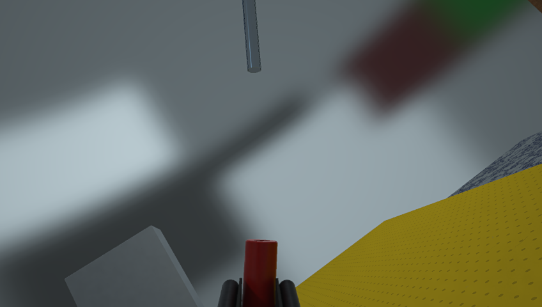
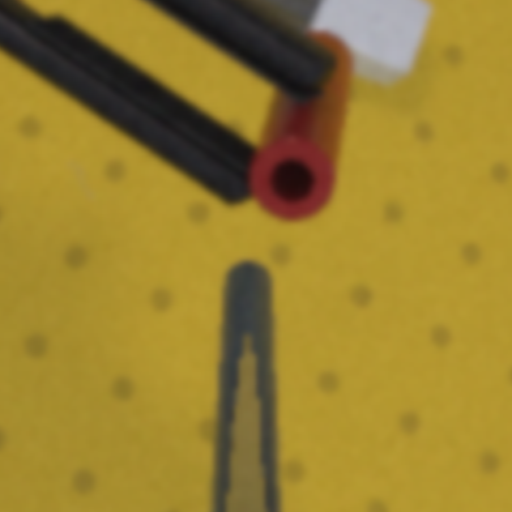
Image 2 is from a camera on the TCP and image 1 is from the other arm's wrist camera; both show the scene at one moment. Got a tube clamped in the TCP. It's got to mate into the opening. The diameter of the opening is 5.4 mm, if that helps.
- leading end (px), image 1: [254, 70]
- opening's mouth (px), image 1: [261, 240]
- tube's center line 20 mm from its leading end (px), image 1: [250, 16]
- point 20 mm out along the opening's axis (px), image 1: [264, 178]
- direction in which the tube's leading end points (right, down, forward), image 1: [0.08, 0.98, -0.19]
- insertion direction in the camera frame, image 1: [-0.05, 0.98, -0.18]
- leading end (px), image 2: [248, 285]
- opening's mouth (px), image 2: [292, 180]
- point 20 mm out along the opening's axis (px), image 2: [280, 233]
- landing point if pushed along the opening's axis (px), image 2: [288, 125]
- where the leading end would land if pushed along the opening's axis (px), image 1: [244, 240]

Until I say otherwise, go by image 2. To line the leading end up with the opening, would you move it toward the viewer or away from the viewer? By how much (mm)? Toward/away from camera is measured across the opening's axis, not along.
away, 6.5 mm

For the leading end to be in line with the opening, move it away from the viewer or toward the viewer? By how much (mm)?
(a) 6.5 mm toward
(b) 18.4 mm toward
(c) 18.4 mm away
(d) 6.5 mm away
d

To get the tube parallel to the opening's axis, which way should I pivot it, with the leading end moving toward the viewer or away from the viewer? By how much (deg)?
toward, 7°

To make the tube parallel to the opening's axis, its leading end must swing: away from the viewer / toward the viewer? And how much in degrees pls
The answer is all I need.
toward, 7°

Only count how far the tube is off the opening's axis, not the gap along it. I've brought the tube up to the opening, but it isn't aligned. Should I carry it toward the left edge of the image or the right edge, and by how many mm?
The right edge, 2.0 mm
